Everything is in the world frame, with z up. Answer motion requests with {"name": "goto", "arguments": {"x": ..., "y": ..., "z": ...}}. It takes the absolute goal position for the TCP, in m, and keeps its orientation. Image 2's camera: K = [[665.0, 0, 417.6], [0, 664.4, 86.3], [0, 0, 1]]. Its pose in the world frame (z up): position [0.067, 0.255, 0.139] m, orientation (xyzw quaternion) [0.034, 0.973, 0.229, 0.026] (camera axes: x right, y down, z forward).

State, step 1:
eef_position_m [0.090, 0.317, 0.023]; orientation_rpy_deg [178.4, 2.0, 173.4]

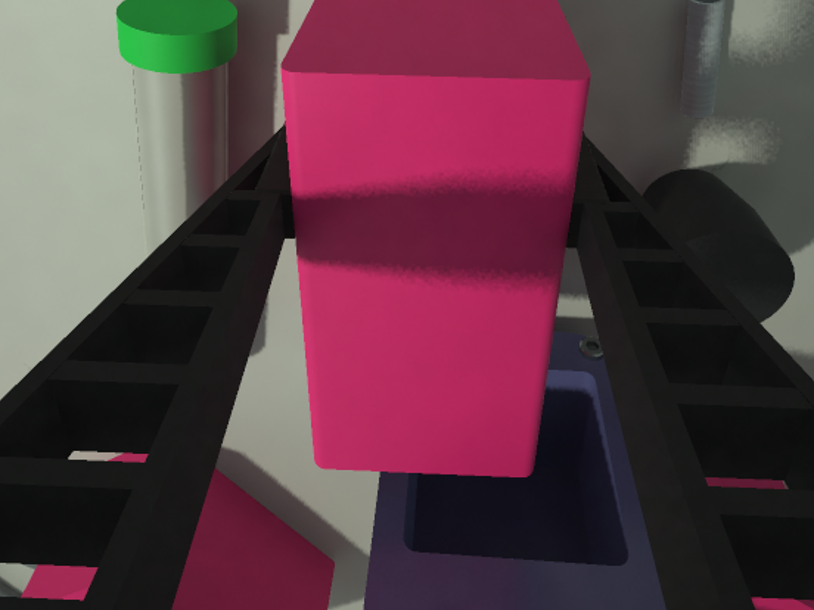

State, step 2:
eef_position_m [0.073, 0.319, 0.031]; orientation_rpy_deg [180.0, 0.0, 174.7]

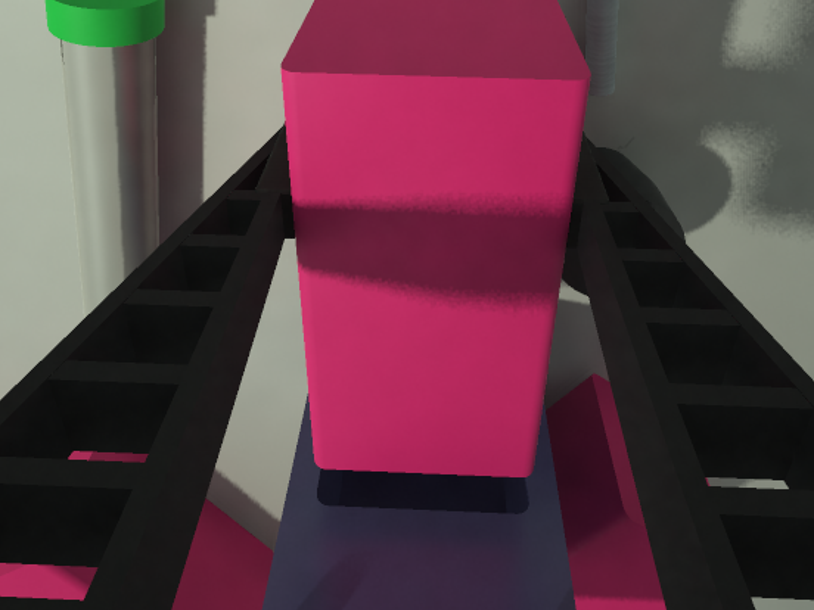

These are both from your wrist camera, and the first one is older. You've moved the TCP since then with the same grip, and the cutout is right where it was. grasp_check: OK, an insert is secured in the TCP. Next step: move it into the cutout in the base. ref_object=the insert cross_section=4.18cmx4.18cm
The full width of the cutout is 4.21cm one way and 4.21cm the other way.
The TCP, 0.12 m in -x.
{"name": "goto", "arguments": {"x": -0.047, "y": 0.319, "z": 0.031}}
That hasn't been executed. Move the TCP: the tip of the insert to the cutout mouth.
{"name": "goto", "arguments": {"x": 0.074, "y": 0.330, "z": 0.031}}
